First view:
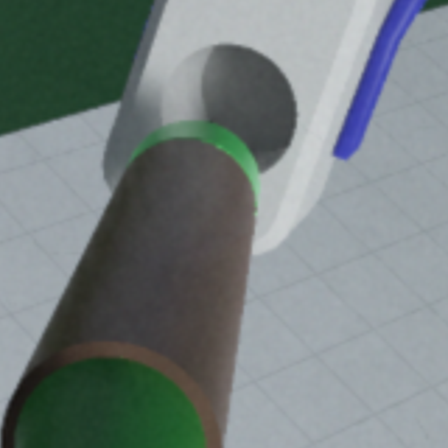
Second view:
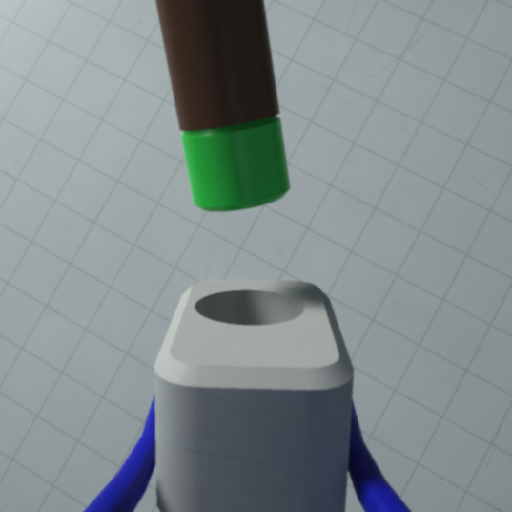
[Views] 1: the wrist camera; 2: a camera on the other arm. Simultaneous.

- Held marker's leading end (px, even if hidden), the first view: [192, 184]
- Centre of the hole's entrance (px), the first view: [228, 112]
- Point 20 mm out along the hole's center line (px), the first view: [190, 139]
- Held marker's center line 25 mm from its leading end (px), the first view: [178, 231]
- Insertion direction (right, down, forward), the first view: [0.31, -0.18, 0.93]
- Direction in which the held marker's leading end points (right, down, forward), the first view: [0.13, -0.19, 0.97]
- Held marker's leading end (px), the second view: [242, 199]
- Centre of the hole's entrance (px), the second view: [249, 306]
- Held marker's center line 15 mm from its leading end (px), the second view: [228, 111]
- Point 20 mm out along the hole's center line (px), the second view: [251, 187]
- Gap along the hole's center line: 17.1 mm
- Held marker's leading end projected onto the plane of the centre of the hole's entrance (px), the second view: [241, 295]
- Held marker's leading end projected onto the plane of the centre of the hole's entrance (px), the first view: [224, 159]
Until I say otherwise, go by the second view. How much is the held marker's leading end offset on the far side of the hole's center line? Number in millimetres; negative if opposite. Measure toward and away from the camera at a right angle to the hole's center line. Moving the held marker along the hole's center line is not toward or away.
+6.2
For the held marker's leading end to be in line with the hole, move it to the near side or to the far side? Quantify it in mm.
6.2 mm to the near side
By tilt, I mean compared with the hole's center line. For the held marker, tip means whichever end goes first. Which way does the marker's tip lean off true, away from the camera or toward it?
Away
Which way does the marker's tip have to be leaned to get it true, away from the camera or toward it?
Toward
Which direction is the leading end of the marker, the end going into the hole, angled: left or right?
right
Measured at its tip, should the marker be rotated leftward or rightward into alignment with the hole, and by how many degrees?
Leftward, 10.1°
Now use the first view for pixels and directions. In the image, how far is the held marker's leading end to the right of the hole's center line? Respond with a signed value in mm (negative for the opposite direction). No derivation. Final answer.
-0.4
